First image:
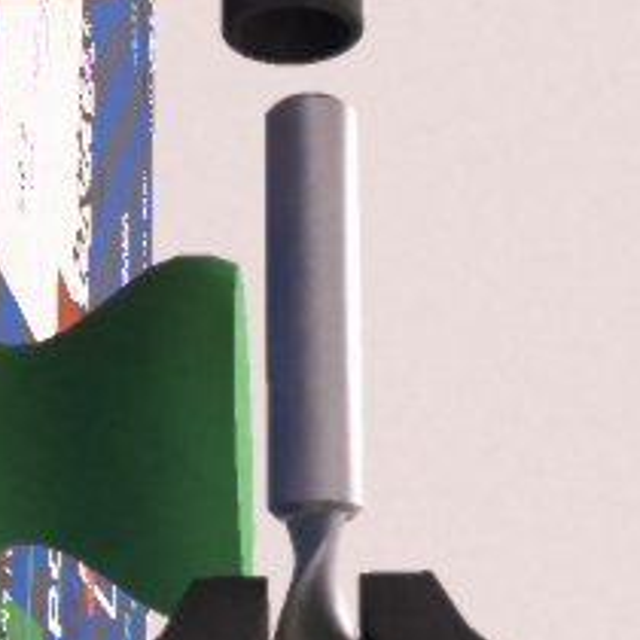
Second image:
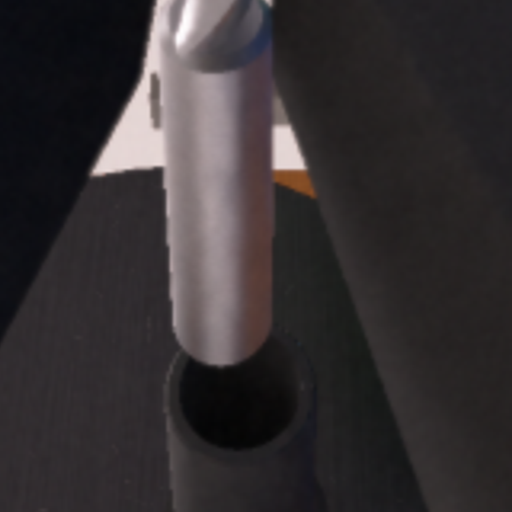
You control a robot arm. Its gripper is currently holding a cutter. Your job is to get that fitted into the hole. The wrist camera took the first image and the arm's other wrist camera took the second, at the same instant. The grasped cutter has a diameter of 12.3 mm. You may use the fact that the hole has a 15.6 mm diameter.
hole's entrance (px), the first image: (292, 34)
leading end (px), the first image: (309, 109)
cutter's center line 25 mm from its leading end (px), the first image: (312, 284)
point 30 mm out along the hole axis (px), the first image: (299, 248)
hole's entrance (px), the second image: (240, 387)
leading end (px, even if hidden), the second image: (222, 321)
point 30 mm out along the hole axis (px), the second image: (234, 234)
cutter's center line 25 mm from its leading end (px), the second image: (219, 199)
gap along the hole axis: 10 mm
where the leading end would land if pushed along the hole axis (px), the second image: (225, 367)
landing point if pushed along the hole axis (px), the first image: (307, 43)
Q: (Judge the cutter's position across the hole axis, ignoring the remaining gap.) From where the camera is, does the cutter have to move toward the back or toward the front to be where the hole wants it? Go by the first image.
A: front
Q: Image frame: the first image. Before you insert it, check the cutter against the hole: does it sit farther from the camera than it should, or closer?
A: Farther
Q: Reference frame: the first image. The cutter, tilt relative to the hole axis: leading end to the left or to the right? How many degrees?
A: right, 1 deg
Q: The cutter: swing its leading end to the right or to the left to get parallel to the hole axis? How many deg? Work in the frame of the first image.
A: left, 1 deg
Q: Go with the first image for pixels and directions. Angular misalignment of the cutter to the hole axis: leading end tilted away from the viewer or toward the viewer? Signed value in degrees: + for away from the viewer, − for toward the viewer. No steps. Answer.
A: 3
